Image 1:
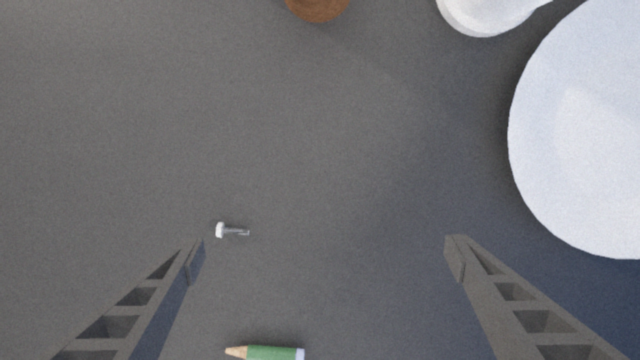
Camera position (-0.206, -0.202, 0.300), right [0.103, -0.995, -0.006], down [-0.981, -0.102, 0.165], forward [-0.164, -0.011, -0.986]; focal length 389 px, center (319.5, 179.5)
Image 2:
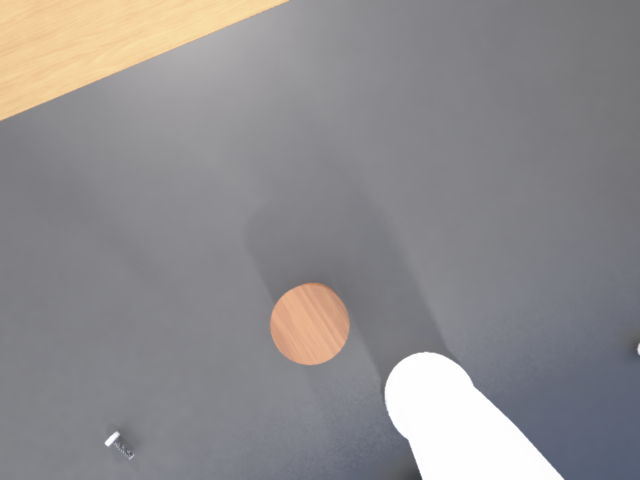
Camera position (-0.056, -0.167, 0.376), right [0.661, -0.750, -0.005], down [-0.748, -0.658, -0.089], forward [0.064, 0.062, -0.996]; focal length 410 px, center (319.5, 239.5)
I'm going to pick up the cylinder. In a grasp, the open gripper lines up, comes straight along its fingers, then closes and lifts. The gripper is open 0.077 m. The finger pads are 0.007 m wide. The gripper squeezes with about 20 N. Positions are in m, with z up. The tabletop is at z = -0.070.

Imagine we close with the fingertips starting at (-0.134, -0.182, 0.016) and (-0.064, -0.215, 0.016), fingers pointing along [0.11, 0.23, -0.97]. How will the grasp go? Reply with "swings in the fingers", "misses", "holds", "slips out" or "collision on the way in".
holds
